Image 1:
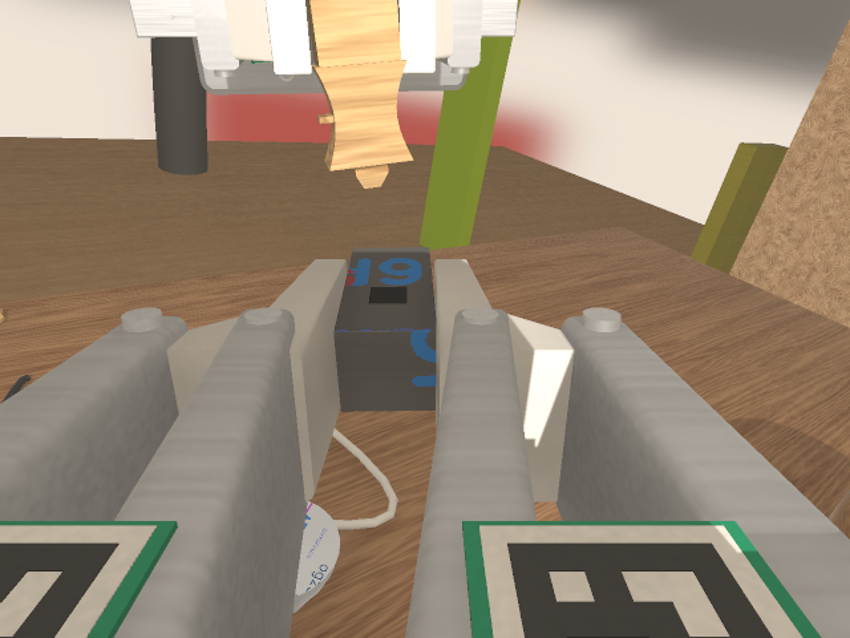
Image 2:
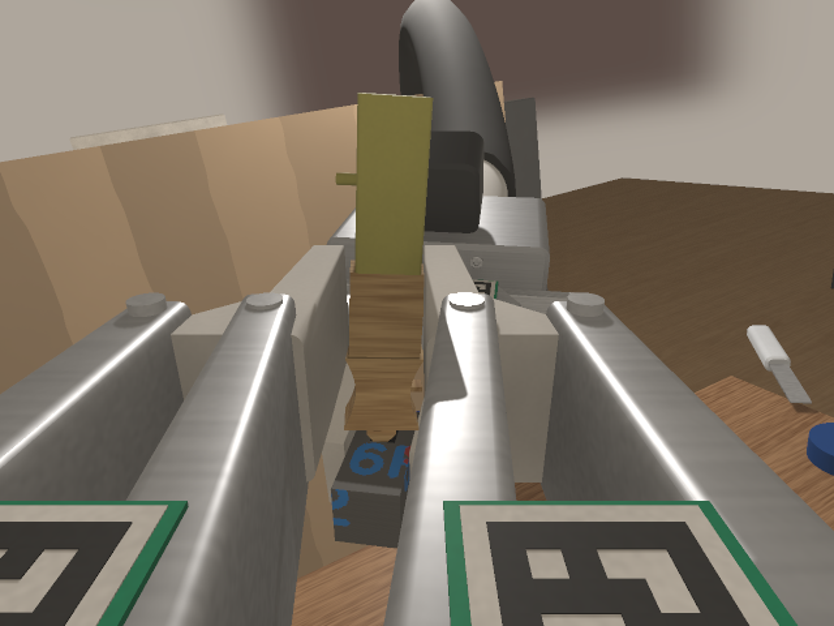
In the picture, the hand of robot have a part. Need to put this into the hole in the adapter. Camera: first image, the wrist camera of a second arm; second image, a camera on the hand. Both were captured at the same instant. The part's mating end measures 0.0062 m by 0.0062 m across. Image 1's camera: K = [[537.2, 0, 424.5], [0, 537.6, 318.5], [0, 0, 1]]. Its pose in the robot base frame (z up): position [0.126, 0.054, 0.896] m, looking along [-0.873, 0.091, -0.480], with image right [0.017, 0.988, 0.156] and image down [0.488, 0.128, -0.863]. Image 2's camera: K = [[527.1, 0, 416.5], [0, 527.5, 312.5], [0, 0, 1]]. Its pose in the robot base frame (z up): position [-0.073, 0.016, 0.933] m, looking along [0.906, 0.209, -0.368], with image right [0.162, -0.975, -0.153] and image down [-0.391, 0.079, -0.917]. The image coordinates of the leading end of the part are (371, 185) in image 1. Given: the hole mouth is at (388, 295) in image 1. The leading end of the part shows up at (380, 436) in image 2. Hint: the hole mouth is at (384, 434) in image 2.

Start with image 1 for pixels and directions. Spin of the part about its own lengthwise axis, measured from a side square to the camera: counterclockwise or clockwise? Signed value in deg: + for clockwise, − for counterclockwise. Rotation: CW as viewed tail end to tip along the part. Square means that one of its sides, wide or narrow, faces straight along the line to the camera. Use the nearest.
-9

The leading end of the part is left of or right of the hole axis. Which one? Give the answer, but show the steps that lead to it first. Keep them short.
Tip at (371, 185), hole at (388, 295)
Gap along the axis ≈ 14.0 mm
Pushed straight in, it lands at (374, 251)
Its miss has a component of 12.4 px left
Scale that way ≈ 5.18 px/mm
Offset = 12.4 / 5.18 = 2.4 mm
So: Left

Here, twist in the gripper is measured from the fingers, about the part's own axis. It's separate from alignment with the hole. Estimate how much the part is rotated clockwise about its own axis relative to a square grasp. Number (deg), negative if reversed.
-5

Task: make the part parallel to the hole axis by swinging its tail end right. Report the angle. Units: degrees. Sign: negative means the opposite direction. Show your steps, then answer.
Tip at (371, 185)
20 mm back along its center line: (358, 74)
If it were straight, that would be at (365, 74)
The difference has a component of 7.1 px left
At about 5.63 px/mm, that's 7.1 / 5.63 = 1.3 mm
Its tail end leans asin(1.3 / 20) = 4° that way, so its tip points right
So: +4

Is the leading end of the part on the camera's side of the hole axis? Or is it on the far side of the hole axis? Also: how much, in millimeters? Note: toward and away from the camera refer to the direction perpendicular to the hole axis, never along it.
Far side, 20.1 mm

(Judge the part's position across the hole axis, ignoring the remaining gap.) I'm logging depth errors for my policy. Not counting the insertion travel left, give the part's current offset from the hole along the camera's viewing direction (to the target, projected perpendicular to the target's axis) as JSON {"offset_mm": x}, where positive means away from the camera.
{"offset_mm": 20.1}

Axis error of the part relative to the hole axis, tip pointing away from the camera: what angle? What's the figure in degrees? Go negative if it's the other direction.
0
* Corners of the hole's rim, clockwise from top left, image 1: (370, 287), (407, 286), (406, 303), (368, 304)
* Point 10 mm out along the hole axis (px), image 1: (386, 242)
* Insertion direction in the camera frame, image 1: [0.00, 0.87, 0.49]
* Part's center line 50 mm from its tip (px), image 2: (389, 213)
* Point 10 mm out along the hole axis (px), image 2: (383, 402)
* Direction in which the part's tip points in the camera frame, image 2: [-0.06, 0.92, 0.39]
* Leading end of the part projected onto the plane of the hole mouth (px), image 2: (382, 486)

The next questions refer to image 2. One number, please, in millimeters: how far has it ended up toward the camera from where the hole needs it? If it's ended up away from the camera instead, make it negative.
+20.2 mm

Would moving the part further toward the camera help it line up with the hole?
No
